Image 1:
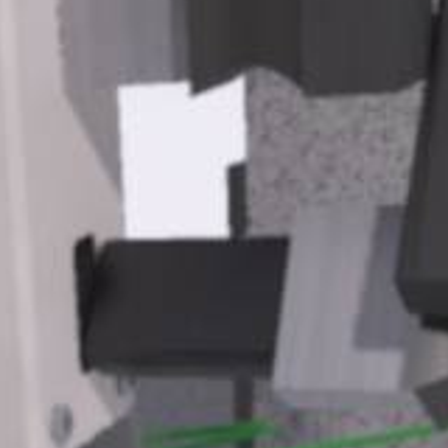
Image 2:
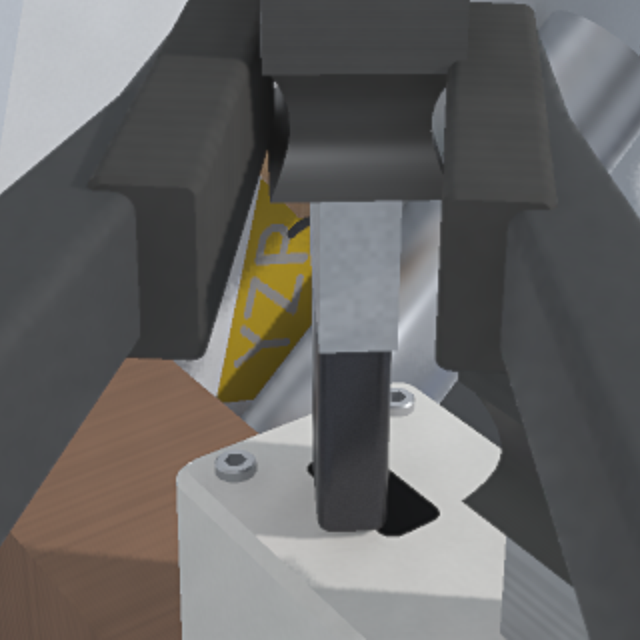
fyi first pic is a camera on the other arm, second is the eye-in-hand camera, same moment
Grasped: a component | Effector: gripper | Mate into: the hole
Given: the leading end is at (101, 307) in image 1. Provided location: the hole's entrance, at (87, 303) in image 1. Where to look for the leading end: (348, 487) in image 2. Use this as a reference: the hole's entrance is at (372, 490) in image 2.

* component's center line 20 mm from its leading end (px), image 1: (270, 307)
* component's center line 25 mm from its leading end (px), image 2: (351, 273)
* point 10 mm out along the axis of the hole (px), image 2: (373, 408)
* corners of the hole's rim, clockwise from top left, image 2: (299, 466), (356, 443), (447, 515), (389, 541)
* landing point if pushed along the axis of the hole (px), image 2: (348, 493)
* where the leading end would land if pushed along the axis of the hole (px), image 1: (95, 307)

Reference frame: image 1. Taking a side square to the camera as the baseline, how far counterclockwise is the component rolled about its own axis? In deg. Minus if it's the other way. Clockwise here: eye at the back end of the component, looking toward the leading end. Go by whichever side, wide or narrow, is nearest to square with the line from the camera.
-19.7

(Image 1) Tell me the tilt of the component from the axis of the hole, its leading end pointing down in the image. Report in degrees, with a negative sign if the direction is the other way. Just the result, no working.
0.0

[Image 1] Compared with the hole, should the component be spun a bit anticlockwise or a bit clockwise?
anticlockwise

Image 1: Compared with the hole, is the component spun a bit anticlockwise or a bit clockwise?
clockwise

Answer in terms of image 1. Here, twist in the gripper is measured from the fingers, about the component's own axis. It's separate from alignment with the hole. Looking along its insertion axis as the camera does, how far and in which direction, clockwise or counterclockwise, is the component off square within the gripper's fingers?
It's 7.8° counterclockwise off square in the fingers.

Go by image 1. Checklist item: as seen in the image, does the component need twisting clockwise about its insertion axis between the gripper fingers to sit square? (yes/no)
Yes

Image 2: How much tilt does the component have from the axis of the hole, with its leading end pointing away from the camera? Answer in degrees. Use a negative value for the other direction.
0.0
